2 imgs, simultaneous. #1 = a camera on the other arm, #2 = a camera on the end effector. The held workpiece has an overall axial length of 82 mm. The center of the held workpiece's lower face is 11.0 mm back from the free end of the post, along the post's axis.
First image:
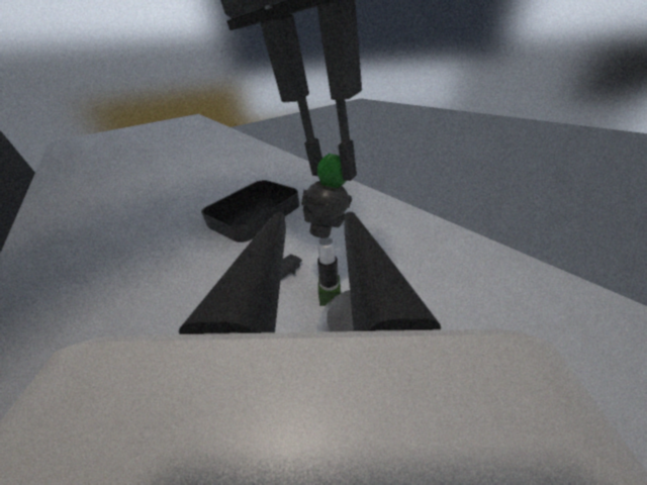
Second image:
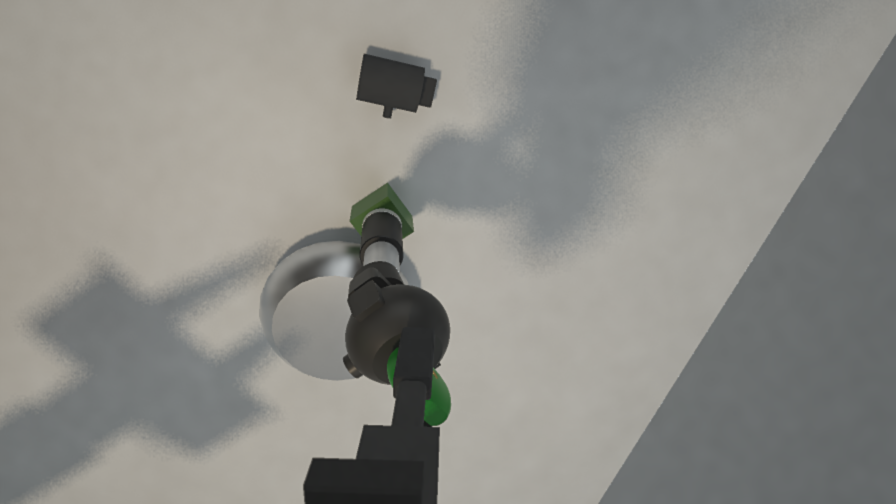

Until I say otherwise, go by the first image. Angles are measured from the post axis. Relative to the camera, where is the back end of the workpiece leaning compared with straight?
Away from the camera
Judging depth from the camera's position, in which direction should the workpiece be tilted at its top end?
Toward the camera's position
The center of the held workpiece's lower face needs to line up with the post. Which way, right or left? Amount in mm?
6 mm right
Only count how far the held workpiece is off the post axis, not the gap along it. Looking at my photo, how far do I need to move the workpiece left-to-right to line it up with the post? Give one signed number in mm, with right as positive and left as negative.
+6 mm
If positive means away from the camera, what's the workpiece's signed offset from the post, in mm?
+1 mm
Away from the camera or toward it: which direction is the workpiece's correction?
Toward the camera.
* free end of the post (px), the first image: (325, 241)
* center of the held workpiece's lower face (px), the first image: (319, 232)
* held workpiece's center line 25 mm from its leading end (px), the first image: (324, 211)
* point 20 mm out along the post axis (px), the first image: (324, 226)
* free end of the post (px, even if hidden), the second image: (381, 279)
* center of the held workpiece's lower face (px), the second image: (375, 280)
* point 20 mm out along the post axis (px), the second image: (380, 300)
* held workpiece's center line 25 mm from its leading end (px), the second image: (389, 313)
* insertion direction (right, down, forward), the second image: [-0.10, -0.43, 0.90]
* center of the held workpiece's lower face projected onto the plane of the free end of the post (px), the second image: (376, 270)
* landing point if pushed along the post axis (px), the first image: (320, 241)
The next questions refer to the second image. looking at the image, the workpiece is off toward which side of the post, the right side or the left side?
the left side
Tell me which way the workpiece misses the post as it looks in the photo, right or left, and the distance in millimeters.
Left, 3 millimeters
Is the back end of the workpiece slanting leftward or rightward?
It slants rightward.
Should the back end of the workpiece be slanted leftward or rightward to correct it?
It should be slanted leftward.
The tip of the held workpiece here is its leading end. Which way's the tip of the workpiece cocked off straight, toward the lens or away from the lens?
Toward
